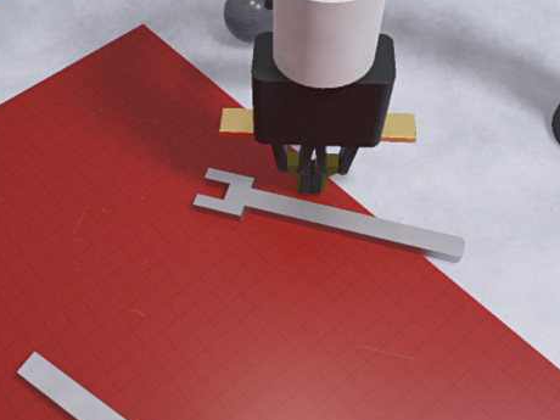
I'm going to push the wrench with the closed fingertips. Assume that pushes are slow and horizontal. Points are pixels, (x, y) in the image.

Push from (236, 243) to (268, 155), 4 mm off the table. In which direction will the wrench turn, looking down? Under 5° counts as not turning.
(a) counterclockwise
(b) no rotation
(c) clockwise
c

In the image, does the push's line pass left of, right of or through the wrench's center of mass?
Left of it

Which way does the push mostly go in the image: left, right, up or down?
up
